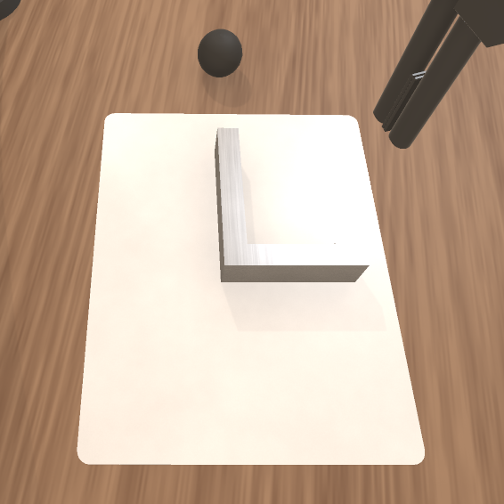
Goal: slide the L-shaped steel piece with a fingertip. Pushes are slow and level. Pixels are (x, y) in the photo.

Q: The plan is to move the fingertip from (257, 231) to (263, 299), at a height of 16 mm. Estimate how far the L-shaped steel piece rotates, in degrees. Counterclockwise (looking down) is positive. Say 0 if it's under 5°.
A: 0
